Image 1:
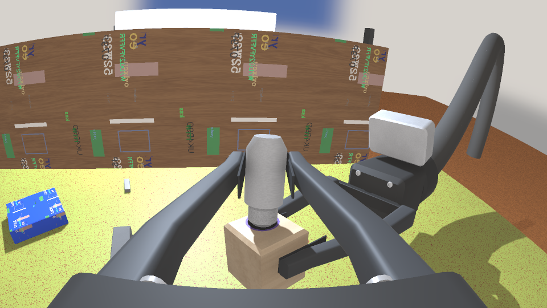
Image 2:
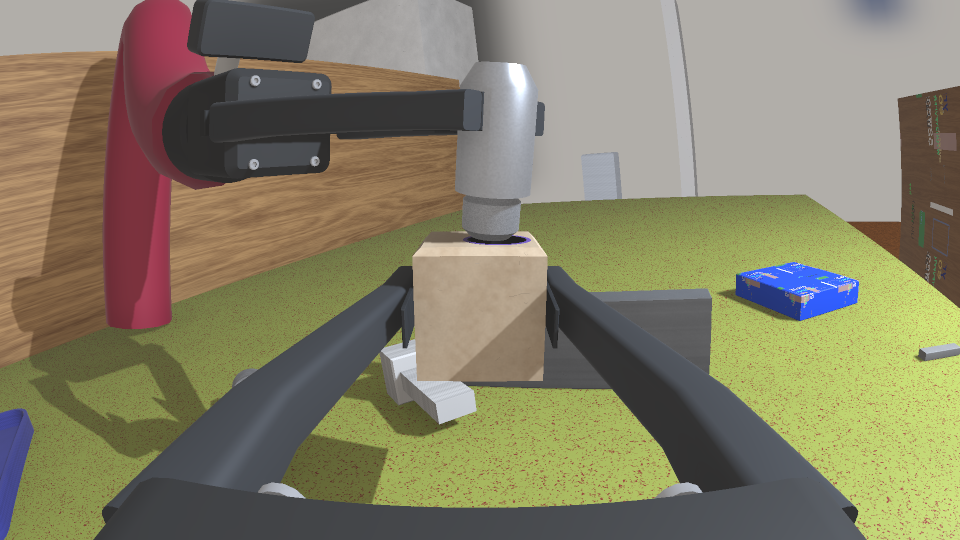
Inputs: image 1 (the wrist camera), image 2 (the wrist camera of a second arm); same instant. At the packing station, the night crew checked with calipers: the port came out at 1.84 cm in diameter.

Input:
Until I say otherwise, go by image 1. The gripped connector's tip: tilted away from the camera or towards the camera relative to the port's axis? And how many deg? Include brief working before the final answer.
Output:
Tip at [262, 222]
50 mm back along its center line: [267, 140]
If it were straight, that would be at [261, 143]
The difference has a component of 3.2 px away from the camera
At about 0.53 px/mm, that's 3.2 / 0.53 = 6.0 mm
Its back end leans asin(6.0 / 50) = 7° that way, so its tip points towards the camera
Answer: 7° towards

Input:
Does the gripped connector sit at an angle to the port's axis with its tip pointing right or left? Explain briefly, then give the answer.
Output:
Tip at [262, 222]
50 mm back along its center line: [267, 140]
If it were straight, that would be at [261, 143]
The difference has a component of 5.8 px right
At about 1.84 px/mm, that's 5.8 / 1.84 = 3.2 mm
Its back end leans asin(3.2 / 50) = 4° that way, so its tip points left
Answer: left

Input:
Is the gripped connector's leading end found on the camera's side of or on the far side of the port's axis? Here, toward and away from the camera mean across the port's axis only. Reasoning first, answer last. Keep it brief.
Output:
Image 1: tip at [262, 222], port at [262, 221]
Image 2: tip at [489, 235], port at [496, 239]
Let g be the gap along the axis, d the offset away from image 1's camera, and s the offset to the right in image 1
s ≈ -0.1 mm
In image 1 it looks -0.7 mm out along the axis: 0.84 g + 0.54 d = -0.7
In image 2 it looks -2.2 mm across the axis (right is positive): 0.81 d - 0.58 s = -2.2
Solving: g = 1.0 mm, d = -2.8 mm
Answer: camera's side
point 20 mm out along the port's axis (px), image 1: [262, 192]
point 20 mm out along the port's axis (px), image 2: [497, 174]
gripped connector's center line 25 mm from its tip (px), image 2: [494, 155]
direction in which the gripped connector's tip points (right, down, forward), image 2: [-0.06, 0.94, 0.33]
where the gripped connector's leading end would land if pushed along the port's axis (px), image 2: [489, 238]
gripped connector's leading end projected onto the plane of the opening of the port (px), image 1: [262, 224]
